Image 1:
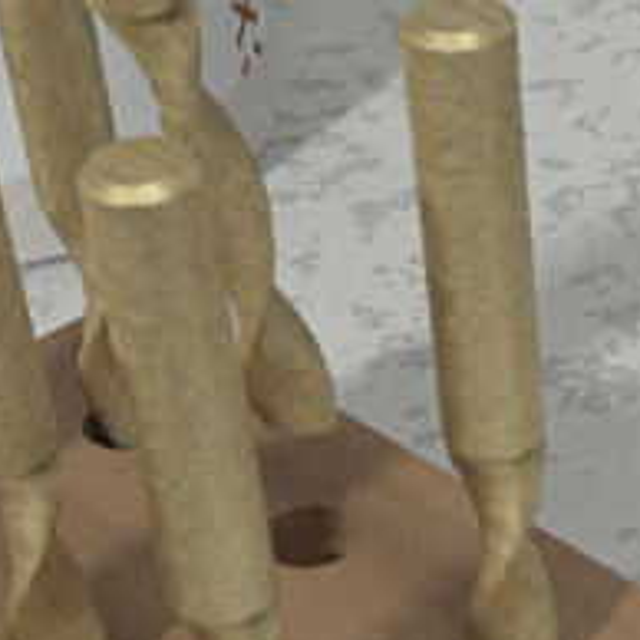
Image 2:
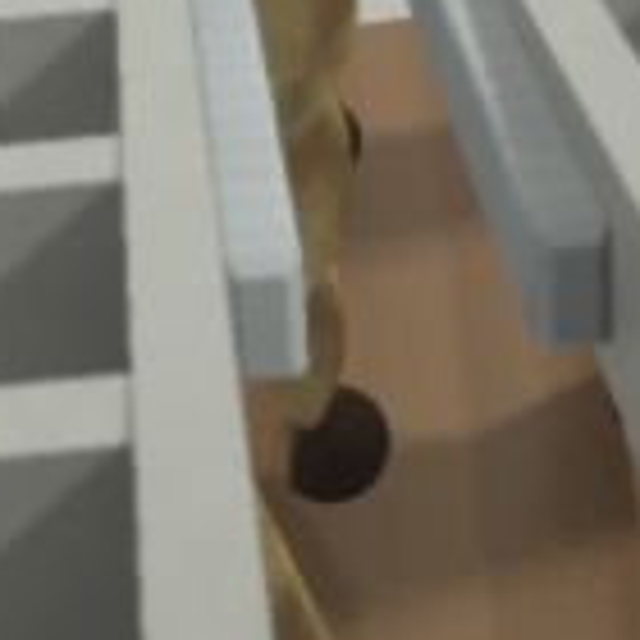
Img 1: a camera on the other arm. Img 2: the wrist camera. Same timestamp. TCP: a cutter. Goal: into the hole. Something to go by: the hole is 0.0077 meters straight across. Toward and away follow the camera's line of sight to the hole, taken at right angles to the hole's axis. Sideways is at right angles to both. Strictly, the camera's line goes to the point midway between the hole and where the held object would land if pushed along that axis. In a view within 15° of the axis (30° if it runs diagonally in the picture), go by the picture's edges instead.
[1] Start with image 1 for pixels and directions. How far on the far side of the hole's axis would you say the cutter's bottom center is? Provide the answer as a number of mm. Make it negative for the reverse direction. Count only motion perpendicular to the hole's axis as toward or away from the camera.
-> 0.7
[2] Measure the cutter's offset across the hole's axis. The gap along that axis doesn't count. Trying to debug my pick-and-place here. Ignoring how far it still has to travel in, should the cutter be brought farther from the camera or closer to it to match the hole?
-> Closer
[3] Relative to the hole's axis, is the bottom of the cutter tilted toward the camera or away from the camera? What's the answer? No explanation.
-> Away
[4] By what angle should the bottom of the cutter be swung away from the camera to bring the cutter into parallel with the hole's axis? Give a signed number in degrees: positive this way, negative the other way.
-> -7
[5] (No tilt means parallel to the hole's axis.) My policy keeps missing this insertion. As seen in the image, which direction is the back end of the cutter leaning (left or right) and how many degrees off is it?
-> Left, 9 degrees
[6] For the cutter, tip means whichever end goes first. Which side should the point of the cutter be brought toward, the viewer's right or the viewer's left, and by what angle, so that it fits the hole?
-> The viewer's left, 9°
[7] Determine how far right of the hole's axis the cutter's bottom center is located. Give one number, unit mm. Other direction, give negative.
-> 0.4
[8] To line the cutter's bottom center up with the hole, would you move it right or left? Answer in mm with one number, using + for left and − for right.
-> 0.4
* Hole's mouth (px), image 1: (310, 536)
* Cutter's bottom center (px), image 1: (297, 418)
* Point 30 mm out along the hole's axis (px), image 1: (252, 169)
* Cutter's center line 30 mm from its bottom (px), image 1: (167, 65)
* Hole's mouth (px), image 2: (331, 443)
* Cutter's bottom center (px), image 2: (291, 379)
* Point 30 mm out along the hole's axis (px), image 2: (232, 203)
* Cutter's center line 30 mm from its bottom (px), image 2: (291, 92)
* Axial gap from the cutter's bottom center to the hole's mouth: 9.9 mm
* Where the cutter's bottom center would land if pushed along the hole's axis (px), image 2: (320, 450)
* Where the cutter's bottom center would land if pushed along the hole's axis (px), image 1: (315, 529)
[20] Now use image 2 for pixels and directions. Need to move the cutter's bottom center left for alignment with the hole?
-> No
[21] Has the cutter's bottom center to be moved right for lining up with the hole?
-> Yes
